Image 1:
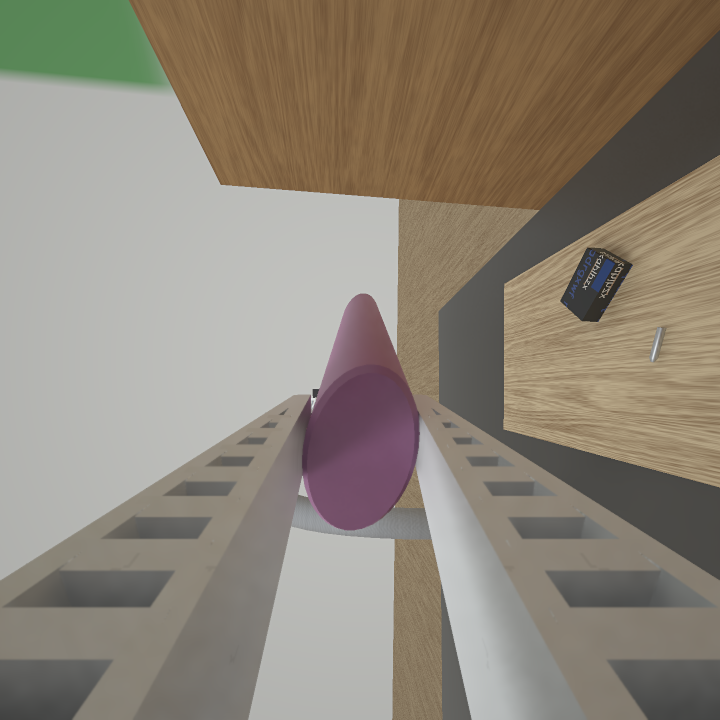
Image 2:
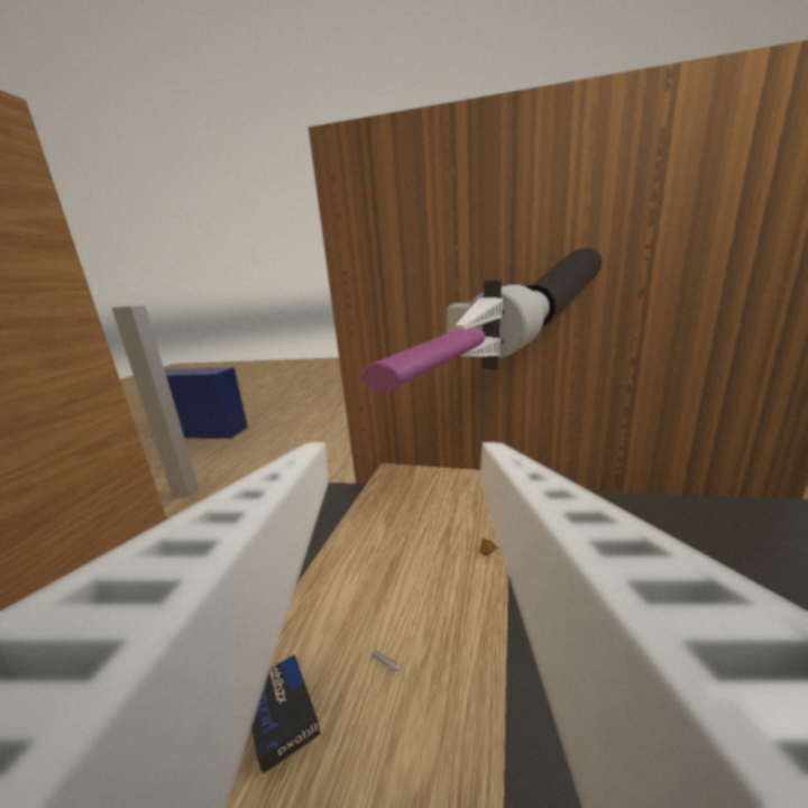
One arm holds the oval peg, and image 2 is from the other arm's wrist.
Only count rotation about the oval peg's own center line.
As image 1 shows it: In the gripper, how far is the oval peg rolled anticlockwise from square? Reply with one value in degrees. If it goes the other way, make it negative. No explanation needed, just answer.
-10
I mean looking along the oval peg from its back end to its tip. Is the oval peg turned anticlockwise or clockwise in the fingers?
Clockwise
